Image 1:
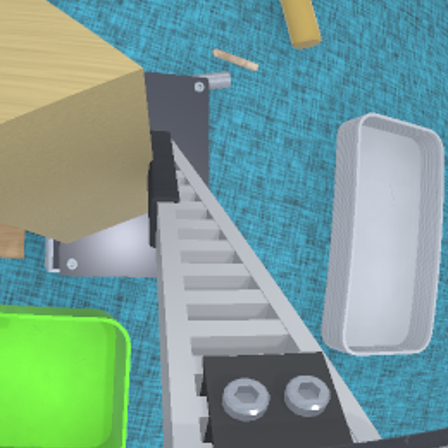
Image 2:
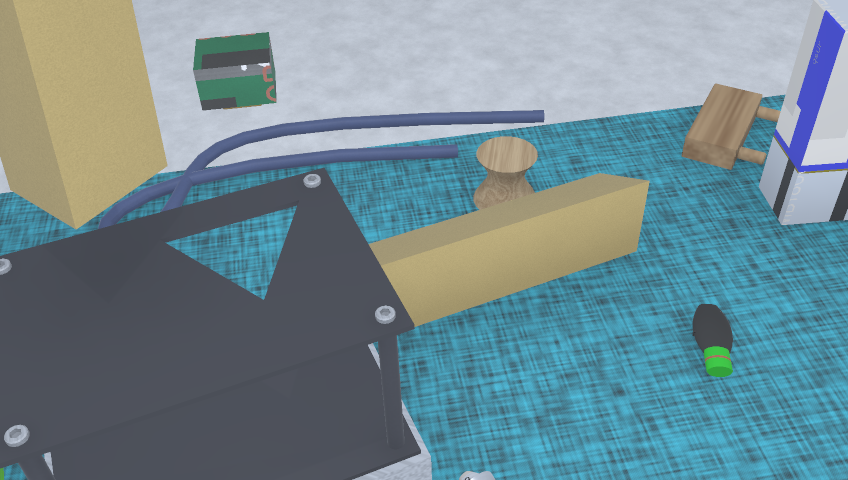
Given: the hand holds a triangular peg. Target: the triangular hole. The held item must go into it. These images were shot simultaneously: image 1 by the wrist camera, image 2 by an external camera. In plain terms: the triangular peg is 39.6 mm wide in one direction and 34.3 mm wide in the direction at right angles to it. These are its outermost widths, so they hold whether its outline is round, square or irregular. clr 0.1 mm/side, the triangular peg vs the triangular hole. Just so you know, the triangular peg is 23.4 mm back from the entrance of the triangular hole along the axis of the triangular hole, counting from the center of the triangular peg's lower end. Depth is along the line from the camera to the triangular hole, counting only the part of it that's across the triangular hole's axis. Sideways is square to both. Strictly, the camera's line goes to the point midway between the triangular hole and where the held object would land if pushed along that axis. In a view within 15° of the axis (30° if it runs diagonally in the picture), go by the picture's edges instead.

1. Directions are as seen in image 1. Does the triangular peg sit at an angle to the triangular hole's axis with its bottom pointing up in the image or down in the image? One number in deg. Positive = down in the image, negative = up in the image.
4
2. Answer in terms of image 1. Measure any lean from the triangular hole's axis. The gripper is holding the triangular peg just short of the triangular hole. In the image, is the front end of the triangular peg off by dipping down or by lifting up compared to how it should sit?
down
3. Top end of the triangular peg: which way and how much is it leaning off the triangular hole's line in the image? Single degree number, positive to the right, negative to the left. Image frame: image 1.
-16°
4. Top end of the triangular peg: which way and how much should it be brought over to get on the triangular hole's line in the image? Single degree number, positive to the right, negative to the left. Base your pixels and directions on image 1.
16°
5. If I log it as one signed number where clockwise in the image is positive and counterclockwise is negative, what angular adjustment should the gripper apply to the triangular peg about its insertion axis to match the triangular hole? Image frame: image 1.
-8°
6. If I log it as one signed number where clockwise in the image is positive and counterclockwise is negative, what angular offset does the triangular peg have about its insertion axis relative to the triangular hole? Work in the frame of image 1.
8°
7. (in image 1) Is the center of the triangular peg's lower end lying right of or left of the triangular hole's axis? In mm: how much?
9.0 mm left
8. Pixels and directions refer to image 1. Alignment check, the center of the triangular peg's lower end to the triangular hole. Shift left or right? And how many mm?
9.0 mm right
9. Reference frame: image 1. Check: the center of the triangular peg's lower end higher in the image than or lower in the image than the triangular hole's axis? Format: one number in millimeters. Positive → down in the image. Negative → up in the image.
33.4
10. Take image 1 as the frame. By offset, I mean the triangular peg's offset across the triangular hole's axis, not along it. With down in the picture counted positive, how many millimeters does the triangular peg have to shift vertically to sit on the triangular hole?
-33.4 mm
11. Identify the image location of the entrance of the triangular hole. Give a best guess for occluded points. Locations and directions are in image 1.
[114, 132]
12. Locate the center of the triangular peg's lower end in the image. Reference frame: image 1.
[102, 200]
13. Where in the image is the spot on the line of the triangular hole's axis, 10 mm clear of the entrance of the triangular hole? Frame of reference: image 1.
[118, 128]
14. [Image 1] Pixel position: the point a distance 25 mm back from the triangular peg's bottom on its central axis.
[94, 190]
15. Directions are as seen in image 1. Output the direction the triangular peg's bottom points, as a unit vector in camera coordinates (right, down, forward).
[0.05, 0.17, 0.98]
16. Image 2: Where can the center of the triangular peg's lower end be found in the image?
[86, 193]
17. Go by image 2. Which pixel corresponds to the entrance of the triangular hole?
[241, 244]
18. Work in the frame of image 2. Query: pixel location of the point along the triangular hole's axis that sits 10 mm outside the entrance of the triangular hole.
[234, 216]
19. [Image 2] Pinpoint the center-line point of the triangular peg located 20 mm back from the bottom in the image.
[65, 116]
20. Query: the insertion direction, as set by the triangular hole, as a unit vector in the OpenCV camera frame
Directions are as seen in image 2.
[0.03, 0.74, 0.67]
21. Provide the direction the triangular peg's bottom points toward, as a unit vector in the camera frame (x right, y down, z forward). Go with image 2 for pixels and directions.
[0.07, 0.90, 0.43]
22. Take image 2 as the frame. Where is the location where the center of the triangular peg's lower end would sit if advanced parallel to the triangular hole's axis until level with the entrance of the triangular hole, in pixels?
[111, 261]
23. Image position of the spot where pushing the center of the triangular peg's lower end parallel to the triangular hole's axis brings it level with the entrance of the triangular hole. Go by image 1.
[94, 204]
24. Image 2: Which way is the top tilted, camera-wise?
Away from the camera.
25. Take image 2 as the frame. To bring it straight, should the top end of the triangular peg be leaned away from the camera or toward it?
Lean it 16 degrees toward the camera.
